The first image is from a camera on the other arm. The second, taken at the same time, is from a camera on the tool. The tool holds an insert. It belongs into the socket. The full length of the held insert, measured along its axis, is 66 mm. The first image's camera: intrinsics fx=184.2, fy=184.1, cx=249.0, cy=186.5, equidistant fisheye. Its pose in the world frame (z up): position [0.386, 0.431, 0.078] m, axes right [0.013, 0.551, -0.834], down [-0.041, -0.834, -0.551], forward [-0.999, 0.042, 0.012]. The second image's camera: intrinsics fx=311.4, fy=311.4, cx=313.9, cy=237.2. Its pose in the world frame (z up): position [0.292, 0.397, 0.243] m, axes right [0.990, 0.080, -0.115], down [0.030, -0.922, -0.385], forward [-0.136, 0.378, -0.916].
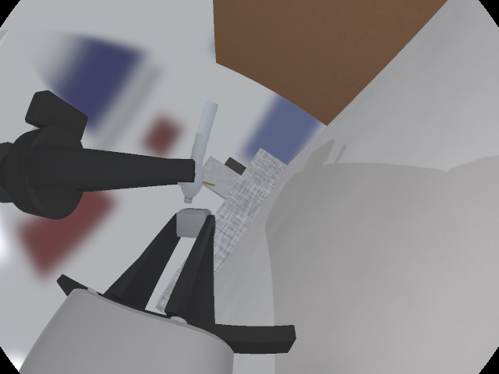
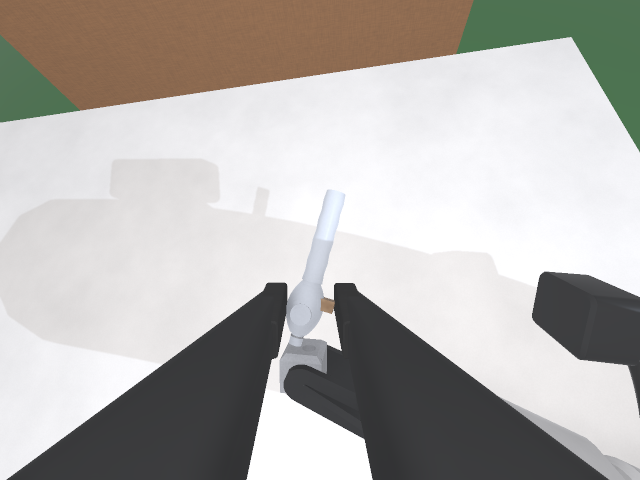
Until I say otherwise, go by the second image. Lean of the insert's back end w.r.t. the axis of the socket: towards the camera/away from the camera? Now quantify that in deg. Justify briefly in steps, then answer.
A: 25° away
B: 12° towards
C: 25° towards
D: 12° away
If it were straight, the insert would be seen about 62° from end-on
It's seen about 74° from end-on
Its back end leans 74 - 62 = 12° away from the camera, so its leading end points towards the camera
So: D

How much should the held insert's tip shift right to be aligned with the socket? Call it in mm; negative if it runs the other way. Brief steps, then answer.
Leading end at (294, 344), socket at (308, 348)
Gap along the axis ≈ 4.0 mm
Pushed straight in, it lands at (294, 352)
Its miss has a component of 14.0 px left
Scale that way ≈ 2.35 px/mm
Offset = 14.0 / 2.35 = 6.0 mm
So: 6.0

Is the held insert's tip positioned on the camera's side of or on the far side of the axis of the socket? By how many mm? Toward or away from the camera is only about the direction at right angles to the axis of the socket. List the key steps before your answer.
The second image: leading end at (294, 344), socket at (308, 348)
The first image: leading end at (187, 202), socket at (192, 209)
Let g be the gap along the axis, d the offset away from the second image's camera, and s the offset to the right in the second image
s ≈ -6.0 mm
In the second image it looks 1.6 mm out along the axis: 0.88 g + 0.48 d + 0.01 s = 1.6
In the first image it looks -3.0 mm across the axis (right is positive): 0.99 d - 0.12 s = -3.0
Solving: g = 3.9 mm, d = -3.8 mm
So: 3.8 mm to the camera's side

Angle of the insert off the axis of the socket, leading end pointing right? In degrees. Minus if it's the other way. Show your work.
Leading end at (294, 344)
50 mm back along its center line: (326, 228)
If it were straight, that would be at (294, 225)
The difference has a component of 32.5 px right
At about 2.45 px/mm, that's 32.5 / 2.45 = 13.3 mm
Its back end leans asin(13.3 / 50) = 15° that way, so its leading end points left
So: -15
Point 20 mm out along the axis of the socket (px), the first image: (193, 177)
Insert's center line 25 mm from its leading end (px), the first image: (195, 165)
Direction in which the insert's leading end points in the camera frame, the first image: [-0.27, 0.95, 0.18]
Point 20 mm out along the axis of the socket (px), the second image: (309, 304)
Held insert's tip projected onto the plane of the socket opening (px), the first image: (187, 208)

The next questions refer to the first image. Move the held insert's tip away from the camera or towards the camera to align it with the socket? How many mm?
6.4 mm towards

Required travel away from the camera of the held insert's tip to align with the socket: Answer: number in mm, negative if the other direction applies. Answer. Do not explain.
-6.4
